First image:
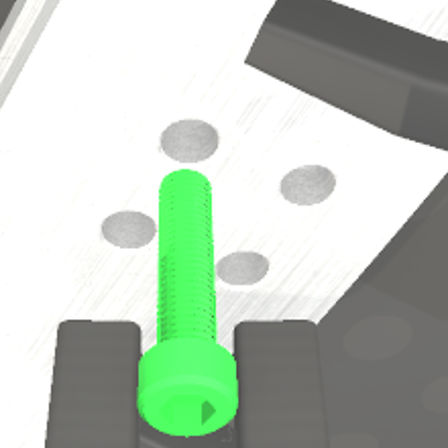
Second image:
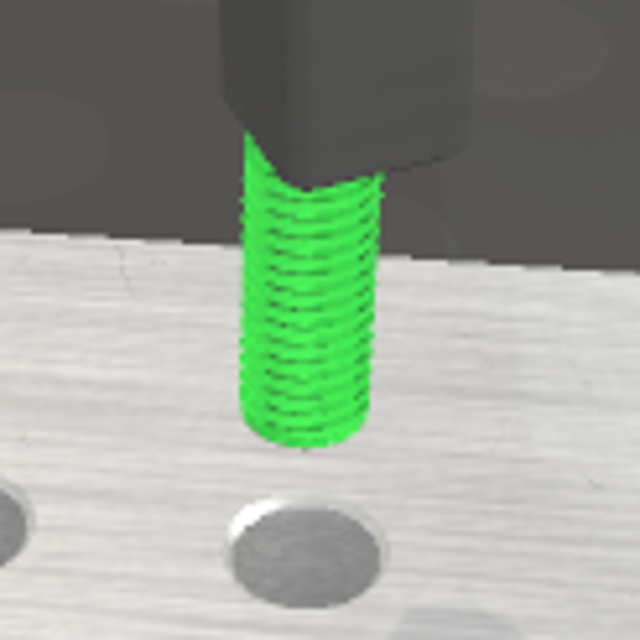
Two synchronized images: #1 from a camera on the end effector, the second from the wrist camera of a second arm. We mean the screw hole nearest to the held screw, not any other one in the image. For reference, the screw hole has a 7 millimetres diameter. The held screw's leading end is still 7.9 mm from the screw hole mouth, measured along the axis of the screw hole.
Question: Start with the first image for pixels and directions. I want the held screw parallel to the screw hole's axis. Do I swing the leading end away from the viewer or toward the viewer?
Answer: toward
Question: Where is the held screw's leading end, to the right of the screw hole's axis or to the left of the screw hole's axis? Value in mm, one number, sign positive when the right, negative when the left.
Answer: -0.8
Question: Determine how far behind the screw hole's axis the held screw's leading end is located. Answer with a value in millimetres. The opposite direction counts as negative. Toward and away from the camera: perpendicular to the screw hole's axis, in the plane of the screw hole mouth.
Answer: -0.2
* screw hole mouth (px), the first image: (190, 144)
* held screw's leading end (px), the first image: (185, 187)
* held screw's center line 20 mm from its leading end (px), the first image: (186, 314)
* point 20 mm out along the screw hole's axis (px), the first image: (196, 263)
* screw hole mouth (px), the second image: (305, 550)
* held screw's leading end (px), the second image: (304, 410)
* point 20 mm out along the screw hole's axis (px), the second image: (310, 209)
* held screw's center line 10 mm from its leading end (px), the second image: (310, 231)
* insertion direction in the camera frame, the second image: [0.02, 0.76, 0.65]
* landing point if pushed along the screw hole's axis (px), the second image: (302, 538)
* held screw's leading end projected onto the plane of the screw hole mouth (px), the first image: (183, 143)
